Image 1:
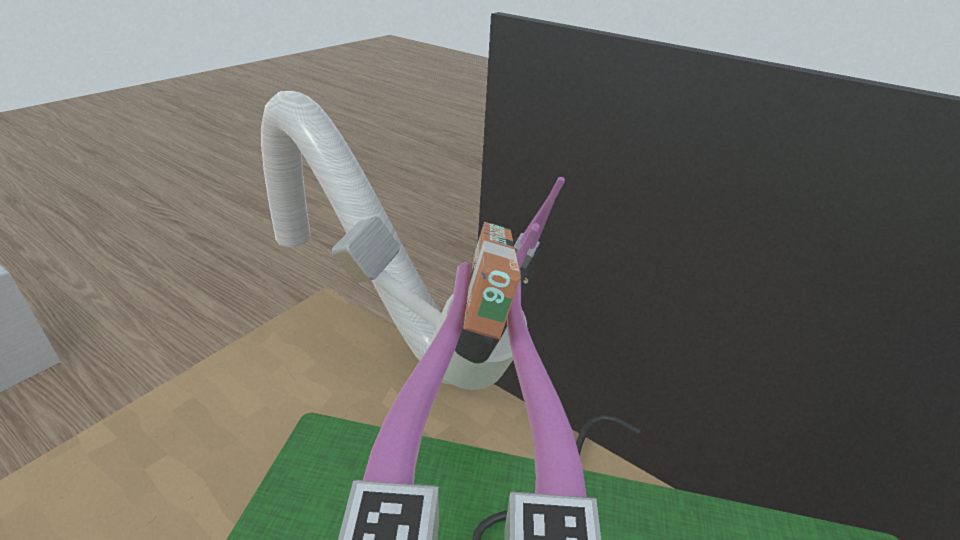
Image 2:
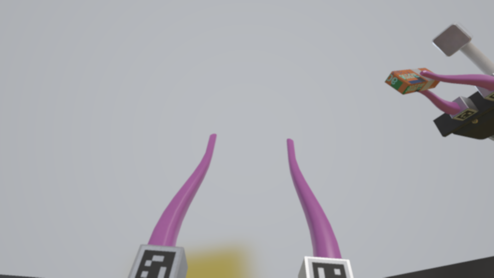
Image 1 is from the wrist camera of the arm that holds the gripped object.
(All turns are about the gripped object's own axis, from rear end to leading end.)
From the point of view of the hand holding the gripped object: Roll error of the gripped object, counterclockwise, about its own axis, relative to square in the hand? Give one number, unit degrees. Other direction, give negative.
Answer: -14
